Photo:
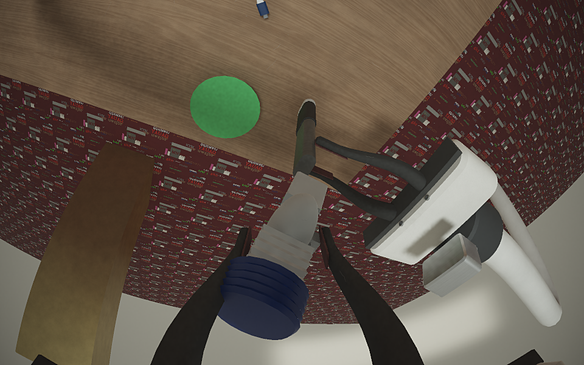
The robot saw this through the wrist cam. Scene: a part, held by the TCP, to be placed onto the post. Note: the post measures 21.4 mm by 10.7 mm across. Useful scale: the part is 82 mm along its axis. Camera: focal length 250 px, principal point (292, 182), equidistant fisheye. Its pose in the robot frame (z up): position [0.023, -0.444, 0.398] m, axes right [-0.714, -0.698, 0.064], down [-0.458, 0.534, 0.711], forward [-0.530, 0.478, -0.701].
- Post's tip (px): (304, 167)
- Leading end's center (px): (303, 196)
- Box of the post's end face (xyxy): [292, 154, 316, 179]
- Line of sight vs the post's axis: 35°
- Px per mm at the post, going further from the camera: 1.2
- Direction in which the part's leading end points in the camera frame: [0.27, -0.52, 0.81]
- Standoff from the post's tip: 0.0238 m
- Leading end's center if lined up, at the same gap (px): (303, 190)
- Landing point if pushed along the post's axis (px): (304, 173)

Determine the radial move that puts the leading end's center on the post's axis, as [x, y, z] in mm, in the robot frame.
[3.3, -3.2, -0.6]

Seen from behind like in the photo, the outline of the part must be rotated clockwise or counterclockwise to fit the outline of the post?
clockwise

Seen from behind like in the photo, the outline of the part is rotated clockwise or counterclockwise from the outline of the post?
counterclockwise

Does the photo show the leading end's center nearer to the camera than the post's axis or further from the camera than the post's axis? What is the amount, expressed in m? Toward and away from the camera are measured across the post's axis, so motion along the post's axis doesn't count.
Further, 0.0046 m

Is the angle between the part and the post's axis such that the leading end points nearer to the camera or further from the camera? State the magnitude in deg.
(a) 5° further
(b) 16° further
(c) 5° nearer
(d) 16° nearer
a

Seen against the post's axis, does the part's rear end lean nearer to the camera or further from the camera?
Nearer

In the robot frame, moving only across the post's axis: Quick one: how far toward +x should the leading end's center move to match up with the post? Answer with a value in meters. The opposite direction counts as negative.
0.0033

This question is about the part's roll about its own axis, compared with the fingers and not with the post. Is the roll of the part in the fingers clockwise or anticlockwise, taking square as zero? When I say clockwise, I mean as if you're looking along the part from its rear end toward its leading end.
Clockwise

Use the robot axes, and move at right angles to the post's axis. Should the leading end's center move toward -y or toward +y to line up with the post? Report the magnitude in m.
-y, 0.0032 m

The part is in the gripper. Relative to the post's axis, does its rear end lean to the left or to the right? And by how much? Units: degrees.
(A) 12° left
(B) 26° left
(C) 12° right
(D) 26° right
A

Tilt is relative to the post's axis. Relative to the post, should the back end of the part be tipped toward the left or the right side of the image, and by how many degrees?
Toward the right side, 12 degrees

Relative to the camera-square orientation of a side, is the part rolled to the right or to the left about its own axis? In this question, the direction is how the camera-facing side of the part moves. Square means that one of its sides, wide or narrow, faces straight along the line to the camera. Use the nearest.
Right

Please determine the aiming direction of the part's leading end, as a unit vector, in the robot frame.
[-0.38, -0.08, -0.92]

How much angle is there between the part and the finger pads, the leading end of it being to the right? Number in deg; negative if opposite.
17
